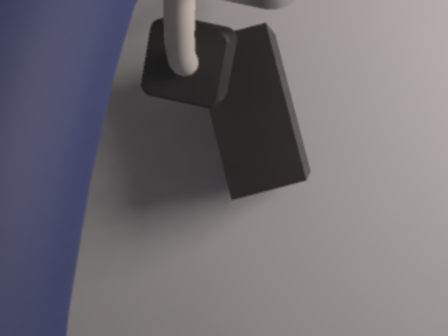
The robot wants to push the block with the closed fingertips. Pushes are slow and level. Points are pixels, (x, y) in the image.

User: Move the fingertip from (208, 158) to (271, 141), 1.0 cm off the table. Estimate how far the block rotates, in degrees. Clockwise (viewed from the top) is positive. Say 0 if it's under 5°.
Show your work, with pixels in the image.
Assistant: In the image, it goes mostly right.
The center of mass is at (255, 111).
The push's line passes below the center of mass.
Pushing right, below the center of mass, turns it counterclockwise.
Answer: -38
